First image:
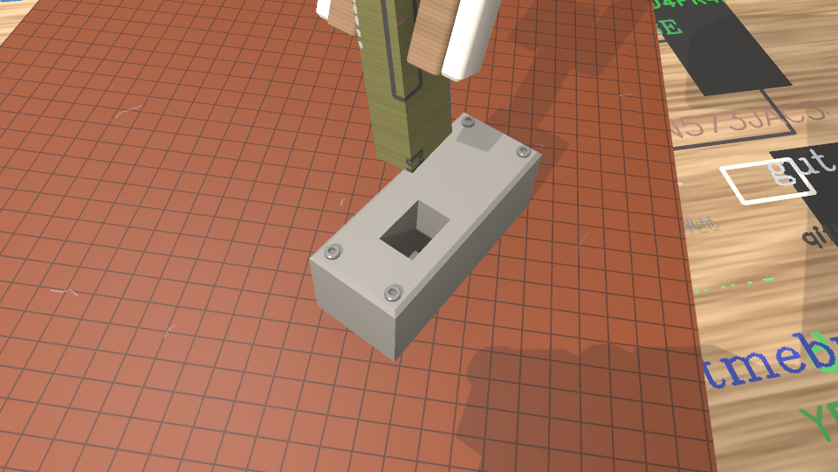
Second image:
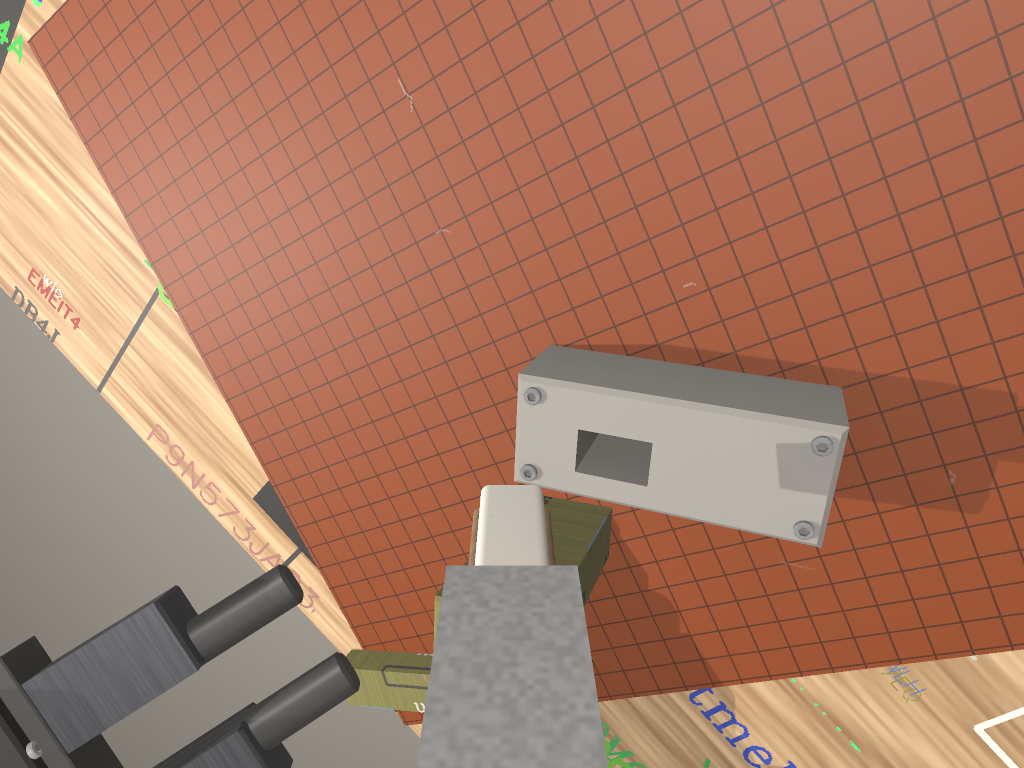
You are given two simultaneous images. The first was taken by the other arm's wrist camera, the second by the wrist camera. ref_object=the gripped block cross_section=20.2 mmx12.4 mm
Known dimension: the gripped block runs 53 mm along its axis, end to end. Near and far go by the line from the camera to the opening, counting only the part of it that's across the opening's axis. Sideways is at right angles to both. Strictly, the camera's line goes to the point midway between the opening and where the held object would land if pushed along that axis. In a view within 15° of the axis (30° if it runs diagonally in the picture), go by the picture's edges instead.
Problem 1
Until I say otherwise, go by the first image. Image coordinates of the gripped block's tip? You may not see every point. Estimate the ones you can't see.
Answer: (415, 146)
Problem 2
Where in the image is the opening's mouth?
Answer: (415, 228)
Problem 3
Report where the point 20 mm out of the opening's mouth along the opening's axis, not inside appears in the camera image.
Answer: (417, 190)
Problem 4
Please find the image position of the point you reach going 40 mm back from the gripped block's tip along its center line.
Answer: (402, 19)
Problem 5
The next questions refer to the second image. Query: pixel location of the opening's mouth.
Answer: (612, 457)
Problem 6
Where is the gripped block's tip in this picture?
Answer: (569, 523)
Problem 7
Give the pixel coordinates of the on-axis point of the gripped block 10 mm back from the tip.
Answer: (558, 540)
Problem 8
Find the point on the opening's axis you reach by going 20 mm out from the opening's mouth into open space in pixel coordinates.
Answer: (595, 489)
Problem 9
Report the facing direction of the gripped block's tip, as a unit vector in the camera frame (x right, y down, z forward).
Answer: [0.34, -0.19, 0.92]
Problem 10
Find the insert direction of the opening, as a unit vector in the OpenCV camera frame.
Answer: [0.35, -0.32, 0.88]
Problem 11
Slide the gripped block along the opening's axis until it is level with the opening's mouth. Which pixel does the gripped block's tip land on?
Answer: (608, 454)
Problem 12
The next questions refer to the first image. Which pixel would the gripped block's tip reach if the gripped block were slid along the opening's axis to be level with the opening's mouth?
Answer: (410, 230)
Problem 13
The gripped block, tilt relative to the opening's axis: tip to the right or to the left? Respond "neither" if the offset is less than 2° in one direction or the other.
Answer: right
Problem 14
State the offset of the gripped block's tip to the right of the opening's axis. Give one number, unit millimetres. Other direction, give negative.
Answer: -1.5
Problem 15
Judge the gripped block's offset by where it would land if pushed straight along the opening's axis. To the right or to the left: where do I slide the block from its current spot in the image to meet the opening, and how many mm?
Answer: To the right, 1.5 mm
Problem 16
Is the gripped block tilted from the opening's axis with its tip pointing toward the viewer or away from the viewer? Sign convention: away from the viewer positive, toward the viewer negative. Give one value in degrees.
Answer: -5
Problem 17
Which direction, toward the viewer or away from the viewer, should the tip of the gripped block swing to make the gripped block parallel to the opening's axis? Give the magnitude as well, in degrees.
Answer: away, 5°
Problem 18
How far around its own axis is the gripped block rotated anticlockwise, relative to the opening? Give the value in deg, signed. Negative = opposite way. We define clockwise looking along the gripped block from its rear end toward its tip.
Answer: +2
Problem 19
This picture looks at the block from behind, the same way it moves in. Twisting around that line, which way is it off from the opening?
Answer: Counterclockwise.
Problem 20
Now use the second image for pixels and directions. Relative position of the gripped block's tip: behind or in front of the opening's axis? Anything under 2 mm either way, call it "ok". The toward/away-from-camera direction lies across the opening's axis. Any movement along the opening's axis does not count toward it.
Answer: ok
